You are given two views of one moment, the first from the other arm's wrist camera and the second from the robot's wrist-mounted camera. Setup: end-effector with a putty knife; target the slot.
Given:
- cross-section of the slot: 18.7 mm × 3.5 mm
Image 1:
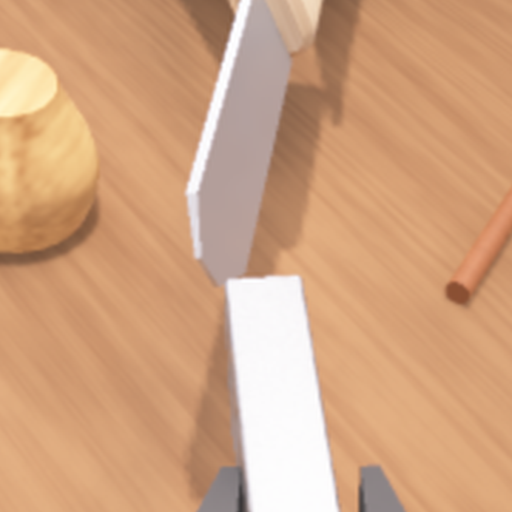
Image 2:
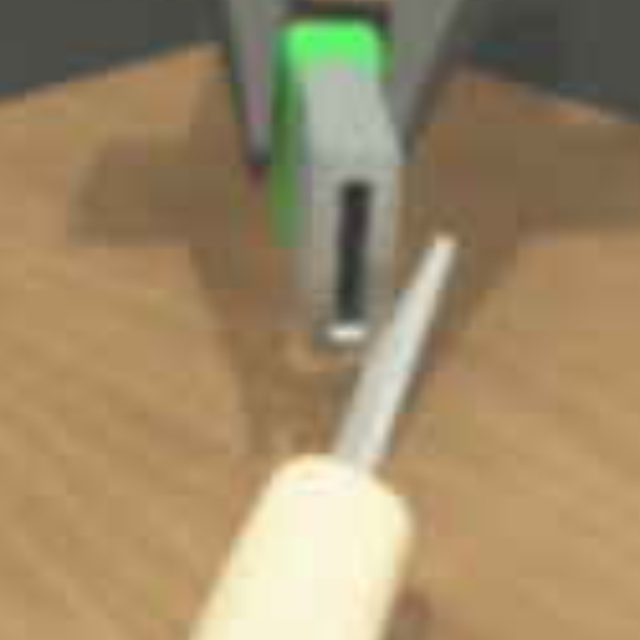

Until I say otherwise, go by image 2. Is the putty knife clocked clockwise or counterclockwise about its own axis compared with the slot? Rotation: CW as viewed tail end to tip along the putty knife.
Clockwise
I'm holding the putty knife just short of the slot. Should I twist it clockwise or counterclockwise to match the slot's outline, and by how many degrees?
Counterclockwise, 24 degrees.
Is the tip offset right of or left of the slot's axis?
Right
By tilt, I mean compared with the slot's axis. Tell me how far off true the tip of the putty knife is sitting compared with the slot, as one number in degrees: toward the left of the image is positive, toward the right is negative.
-13°
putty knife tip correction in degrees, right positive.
-13
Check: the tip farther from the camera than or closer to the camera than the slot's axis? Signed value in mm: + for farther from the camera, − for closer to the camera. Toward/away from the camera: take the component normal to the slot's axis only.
-0.2
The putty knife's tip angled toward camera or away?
away
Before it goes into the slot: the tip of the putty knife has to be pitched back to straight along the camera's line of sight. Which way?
Toward the lens
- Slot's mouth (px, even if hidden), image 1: (263,341)
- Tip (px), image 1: (207,273)
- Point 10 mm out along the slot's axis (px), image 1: (256,290)
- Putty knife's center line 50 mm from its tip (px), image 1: (258,68)
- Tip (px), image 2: (420,277)
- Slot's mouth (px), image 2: (352,259)
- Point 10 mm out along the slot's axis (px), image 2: (358,290)
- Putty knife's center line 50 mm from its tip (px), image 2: (347,471)
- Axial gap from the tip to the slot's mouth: 11.8 mm
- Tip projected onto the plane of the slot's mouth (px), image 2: (409,241)
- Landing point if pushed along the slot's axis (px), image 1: (213,334)
